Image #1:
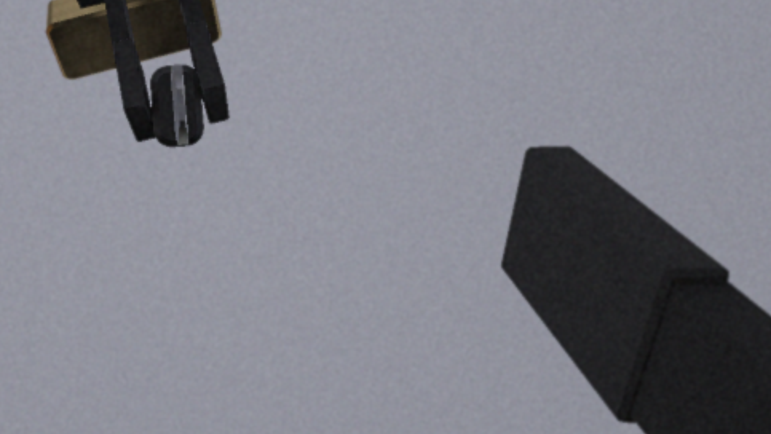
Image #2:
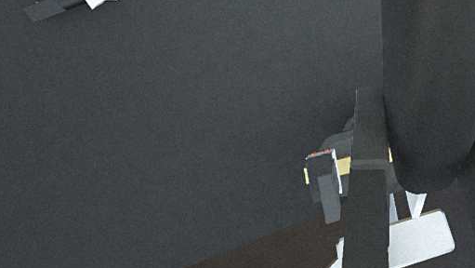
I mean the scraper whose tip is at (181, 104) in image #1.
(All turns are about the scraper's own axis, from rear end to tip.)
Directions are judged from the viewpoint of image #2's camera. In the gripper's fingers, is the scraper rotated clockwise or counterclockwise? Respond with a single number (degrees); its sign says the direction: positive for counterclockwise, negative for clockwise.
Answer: 9
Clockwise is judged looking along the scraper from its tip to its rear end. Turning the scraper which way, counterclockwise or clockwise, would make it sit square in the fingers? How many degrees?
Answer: Counterclockwise, 9 degrees
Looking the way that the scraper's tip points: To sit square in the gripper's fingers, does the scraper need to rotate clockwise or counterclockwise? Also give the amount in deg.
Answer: Clockwise, 9 degrees
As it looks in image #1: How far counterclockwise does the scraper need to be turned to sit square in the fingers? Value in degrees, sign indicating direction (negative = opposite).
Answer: 9
